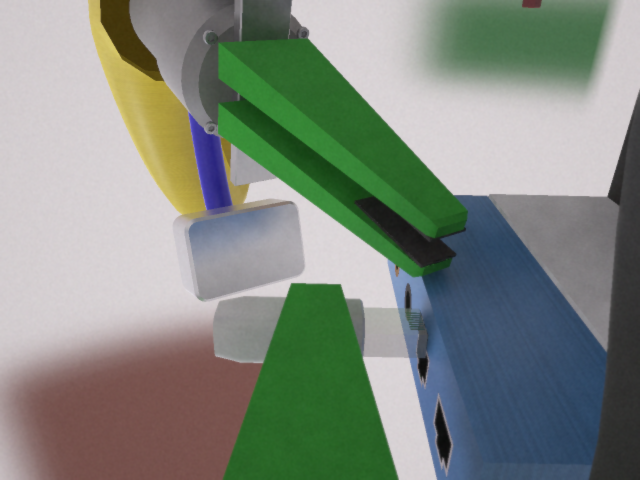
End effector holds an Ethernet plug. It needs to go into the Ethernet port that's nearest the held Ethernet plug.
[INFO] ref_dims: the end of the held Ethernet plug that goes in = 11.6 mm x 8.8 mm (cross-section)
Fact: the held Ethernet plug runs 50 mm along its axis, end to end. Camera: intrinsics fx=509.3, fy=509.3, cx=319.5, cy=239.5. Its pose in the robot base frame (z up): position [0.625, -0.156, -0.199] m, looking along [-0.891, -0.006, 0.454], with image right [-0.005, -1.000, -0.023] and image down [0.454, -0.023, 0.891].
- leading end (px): [422, 332]
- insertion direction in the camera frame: [1.00, 0.02, 0.01]
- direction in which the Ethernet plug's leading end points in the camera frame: [1.00, 0.02, 0.01]
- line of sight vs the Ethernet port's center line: 78°
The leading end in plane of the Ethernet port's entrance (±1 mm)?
yes
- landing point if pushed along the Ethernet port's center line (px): [425, 332]
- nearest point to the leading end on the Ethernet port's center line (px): [419, 356]
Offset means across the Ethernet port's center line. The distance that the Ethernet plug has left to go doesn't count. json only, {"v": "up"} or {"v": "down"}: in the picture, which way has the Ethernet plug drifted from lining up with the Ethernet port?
{"v": "up"}
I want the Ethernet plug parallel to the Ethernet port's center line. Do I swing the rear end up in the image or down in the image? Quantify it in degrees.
0°
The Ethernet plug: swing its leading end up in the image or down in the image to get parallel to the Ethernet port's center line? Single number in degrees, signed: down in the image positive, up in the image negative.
0
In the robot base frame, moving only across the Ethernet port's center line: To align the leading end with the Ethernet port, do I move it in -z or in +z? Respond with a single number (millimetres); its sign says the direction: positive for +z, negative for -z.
7.1
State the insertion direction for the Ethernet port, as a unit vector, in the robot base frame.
[0.00, -1.00, 0.00]
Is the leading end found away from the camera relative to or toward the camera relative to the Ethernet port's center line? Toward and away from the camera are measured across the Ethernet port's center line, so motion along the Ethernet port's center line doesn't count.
toward
